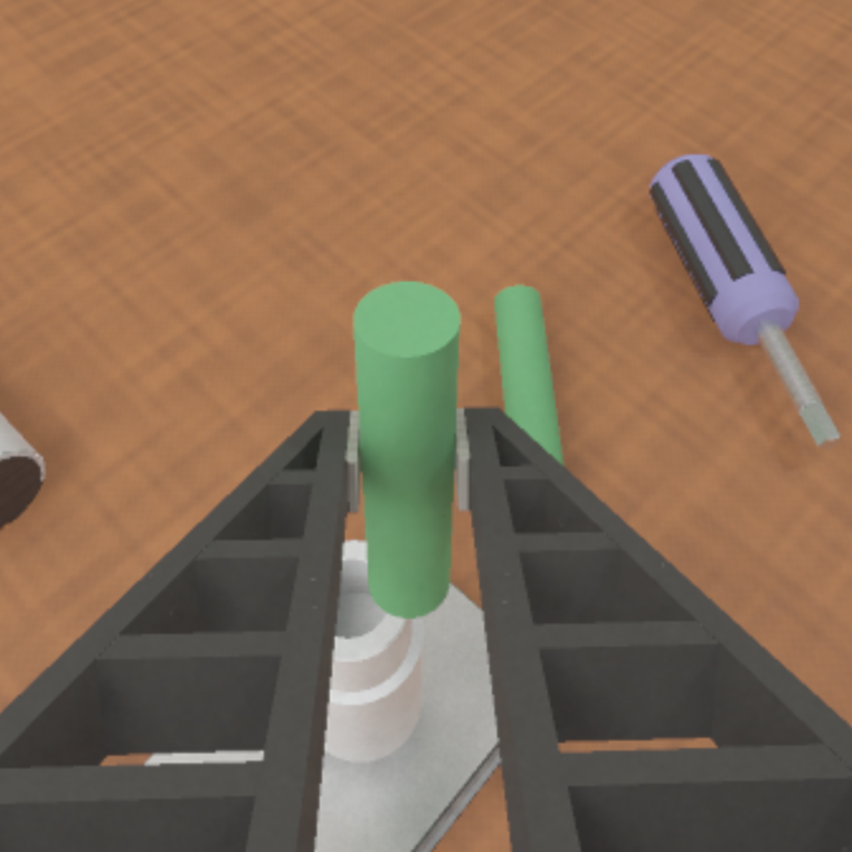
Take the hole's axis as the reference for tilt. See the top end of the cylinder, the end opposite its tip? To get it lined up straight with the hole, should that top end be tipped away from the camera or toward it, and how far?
Toward the camera, 9 degrees.

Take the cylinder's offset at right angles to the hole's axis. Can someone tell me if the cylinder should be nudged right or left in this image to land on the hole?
It should be nudged left.

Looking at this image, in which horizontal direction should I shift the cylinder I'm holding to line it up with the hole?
To the left.

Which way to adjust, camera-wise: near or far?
Far.

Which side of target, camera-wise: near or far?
Near.
